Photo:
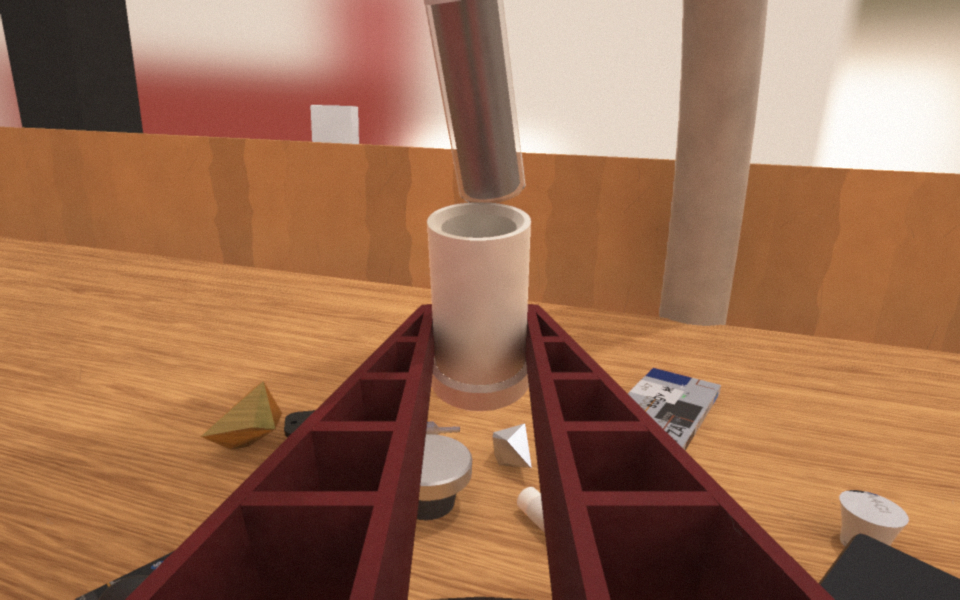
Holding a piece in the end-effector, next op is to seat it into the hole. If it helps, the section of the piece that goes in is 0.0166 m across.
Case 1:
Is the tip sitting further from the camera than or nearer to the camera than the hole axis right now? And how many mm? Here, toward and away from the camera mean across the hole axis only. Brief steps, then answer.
Tip at (492, 192), hole at (478, 219)
Gap along the axis ≈ 3.8 mm
Pushed straight in, it lands at (492, 207)
Its miss has a component of 12.7 px further from the camera
Scale that way ≈ 1.45 px/mm
Offset = 12.7 / 1.45 = 8.8 mm
Final answer: Further, 8.8 mm
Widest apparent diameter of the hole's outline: 76 px
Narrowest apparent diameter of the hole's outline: 28 px
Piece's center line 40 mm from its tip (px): (466, 16)
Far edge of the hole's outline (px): (479, 206)
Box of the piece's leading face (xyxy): [463, 181, 522, 204]
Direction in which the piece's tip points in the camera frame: [0.15, 0.85, 0.51]
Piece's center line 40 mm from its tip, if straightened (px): (493, 13)
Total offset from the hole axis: 9.4 mm
